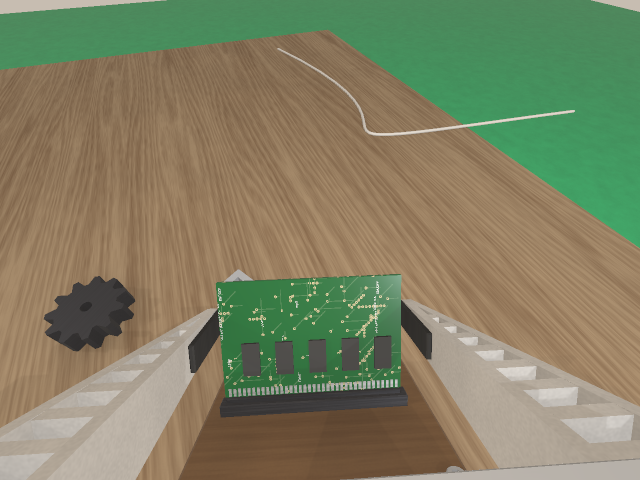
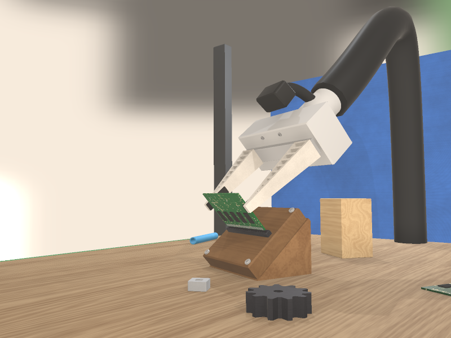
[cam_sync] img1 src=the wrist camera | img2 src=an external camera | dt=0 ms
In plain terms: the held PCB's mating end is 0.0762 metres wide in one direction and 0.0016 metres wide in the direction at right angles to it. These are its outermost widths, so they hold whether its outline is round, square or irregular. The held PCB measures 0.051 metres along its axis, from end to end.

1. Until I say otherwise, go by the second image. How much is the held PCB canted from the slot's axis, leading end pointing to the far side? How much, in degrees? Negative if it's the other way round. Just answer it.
0
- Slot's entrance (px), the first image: (314, 396)
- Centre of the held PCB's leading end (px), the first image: (314, 391)
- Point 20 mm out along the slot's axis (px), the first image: (312, 353)
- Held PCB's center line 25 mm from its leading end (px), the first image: (311, 337)
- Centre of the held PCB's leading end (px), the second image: (245, 227)
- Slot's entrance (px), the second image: (246, 229)
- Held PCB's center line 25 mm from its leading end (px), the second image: (232, 211)
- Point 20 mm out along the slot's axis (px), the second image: (236, 216)
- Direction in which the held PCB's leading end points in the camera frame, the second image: [0.57, 0.77, 0.29]
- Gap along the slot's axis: 2.4 mm
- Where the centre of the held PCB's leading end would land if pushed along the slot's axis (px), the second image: (246, 229)
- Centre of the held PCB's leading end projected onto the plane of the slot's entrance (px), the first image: (314, 396)
